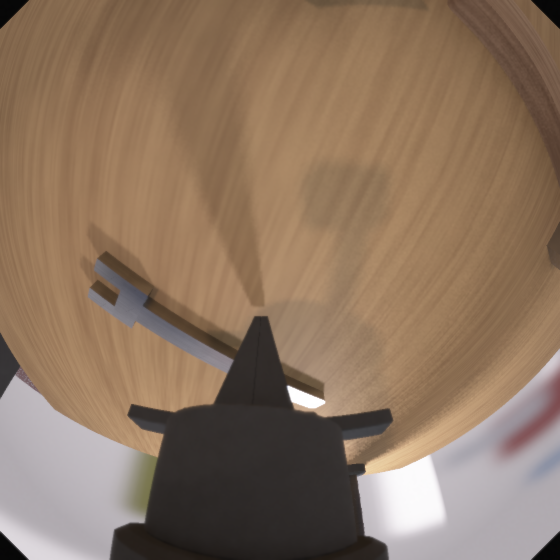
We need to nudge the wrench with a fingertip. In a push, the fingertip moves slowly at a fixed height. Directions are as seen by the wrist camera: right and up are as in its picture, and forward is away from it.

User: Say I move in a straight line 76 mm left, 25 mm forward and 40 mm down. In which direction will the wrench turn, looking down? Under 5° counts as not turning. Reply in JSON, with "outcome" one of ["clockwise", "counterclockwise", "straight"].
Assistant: {"outcome": "counterclockwise"}

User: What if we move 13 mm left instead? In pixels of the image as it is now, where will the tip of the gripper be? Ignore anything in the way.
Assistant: (237, 320)

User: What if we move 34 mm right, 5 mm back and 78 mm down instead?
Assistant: (321, 445)

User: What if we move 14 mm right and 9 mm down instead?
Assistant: (288, 337)

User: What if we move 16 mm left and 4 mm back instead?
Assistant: (229, 321)

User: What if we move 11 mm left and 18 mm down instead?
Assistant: (242, 352)
